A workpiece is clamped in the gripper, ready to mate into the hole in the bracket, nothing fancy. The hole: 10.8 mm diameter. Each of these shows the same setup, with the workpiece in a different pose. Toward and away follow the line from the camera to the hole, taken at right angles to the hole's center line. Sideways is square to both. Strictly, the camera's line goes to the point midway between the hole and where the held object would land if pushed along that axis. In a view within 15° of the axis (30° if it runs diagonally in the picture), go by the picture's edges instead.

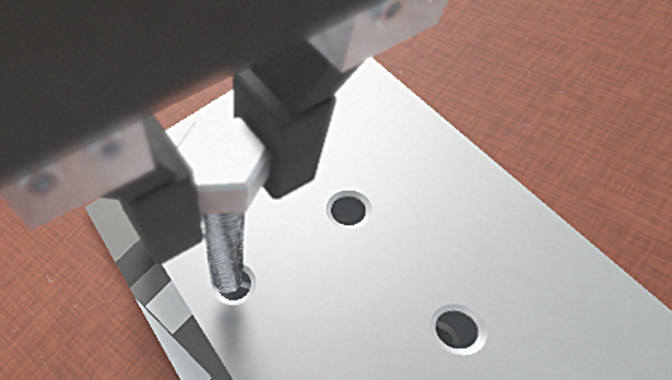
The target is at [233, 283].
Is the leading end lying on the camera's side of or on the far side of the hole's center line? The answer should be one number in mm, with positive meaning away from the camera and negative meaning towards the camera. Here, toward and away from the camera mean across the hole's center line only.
-0.4
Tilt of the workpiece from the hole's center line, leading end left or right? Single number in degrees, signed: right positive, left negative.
-7
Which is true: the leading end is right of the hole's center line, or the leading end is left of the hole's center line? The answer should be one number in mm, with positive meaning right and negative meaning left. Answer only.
-1.5

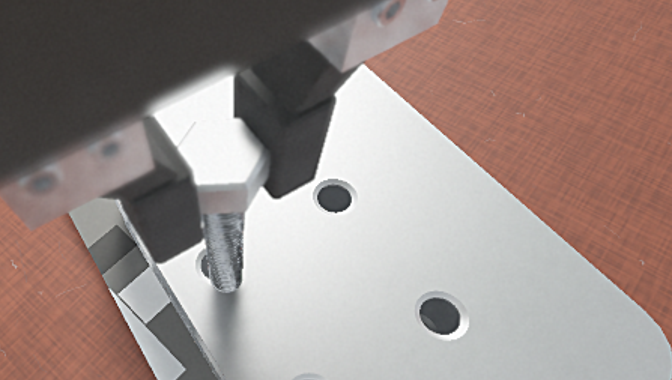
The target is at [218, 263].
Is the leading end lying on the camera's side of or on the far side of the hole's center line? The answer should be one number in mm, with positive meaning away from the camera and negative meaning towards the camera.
-4.7
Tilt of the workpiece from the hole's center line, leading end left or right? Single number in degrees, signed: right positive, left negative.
0
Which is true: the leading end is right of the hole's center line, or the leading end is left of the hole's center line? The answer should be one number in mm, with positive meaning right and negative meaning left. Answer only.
2.1

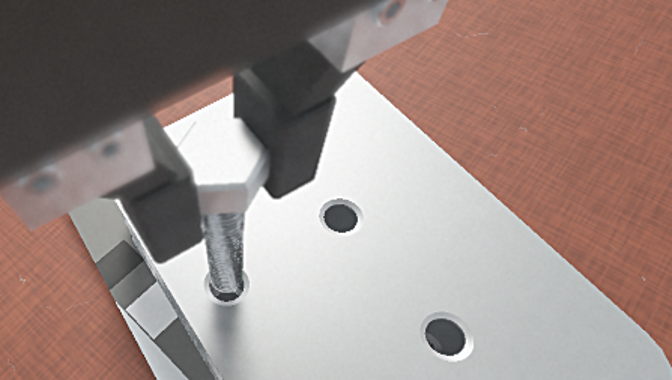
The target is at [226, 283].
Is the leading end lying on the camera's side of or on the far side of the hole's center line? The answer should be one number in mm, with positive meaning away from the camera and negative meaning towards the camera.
0.0
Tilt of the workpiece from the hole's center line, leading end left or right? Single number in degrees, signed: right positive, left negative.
0
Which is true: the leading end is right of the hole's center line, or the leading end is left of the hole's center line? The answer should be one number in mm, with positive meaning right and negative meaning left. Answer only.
0.0

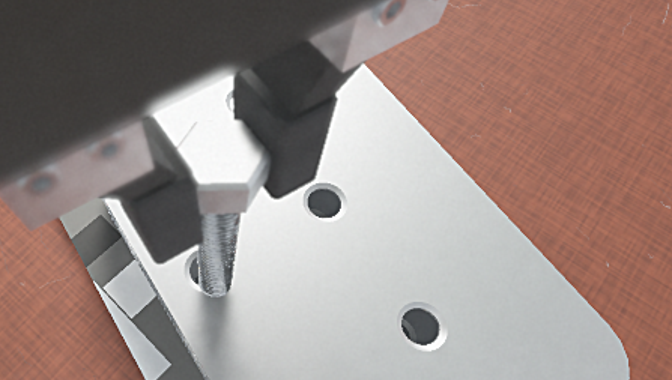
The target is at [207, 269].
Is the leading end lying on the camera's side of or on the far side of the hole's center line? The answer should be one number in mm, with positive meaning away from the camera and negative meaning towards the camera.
-4.2
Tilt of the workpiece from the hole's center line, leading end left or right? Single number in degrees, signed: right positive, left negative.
0
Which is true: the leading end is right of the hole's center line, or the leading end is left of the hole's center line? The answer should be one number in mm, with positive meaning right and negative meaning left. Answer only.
2.5

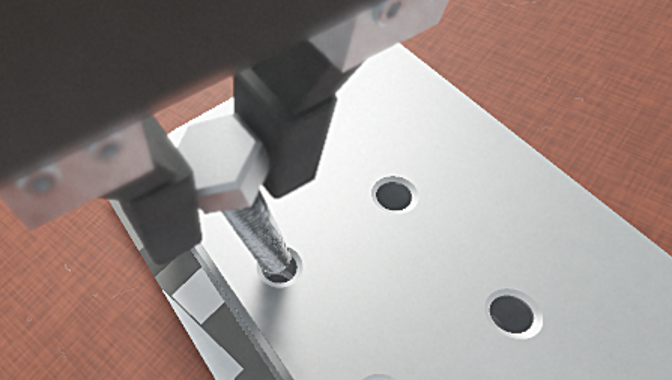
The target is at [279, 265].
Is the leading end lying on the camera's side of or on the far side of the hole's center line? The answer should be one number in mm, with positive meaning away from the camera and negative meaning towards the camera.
0.5
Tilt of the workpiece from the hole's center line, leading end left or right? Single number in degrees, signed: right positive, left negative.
12
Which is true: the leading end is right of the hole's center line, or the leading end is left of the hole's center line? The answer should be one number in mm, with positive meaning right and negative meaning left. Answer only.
-1.6

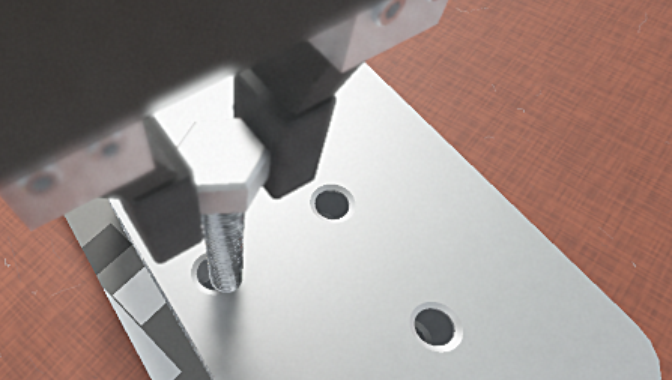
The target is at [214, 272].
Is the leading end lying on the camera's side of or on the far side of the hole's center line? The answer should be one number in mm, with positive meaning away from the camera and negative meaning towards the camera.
-2.0
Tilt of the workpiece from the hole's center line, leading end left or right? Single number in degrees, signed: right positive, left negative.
1
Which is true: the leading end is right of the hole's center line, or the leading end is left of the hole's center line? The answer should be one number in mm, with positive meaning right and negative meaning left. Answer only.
3.5

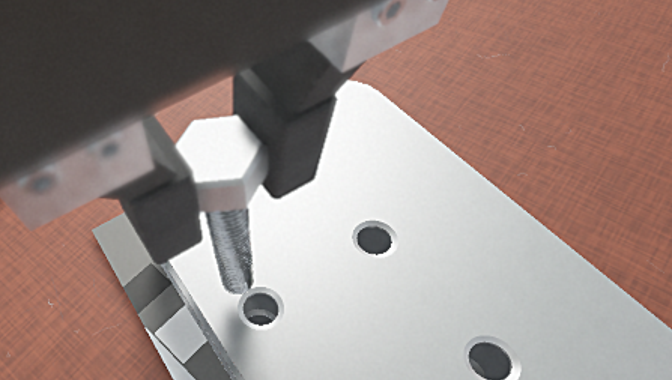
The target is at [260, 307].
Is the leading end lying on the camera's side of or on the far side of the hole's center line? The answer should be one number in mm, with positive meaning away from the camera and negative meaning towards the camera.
5.6
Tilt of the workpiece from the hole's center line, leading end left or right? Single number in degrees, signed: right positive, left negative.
2
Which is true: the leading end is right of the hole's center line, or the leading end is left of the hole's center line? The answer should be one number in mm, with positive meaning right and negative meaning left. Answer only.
-6.8

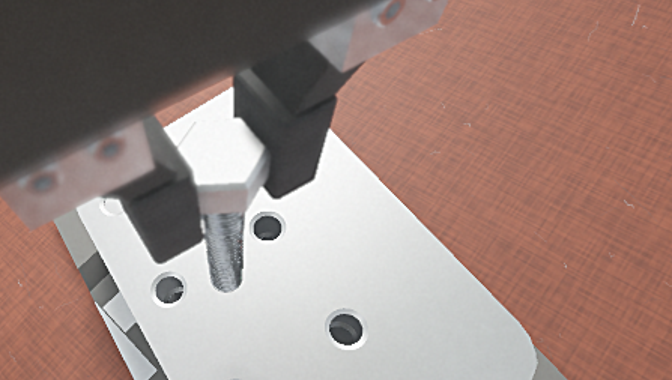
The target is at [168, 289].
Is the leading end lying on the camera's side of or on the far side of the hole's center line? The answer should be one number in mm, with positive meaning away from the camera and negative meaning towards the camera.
-17.1
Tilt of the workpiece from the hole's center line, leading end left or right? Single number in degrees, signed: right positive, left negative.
-6
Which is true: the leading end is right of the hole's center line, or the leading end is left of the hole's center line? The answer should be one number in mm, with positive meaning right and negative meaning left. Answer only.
18.3
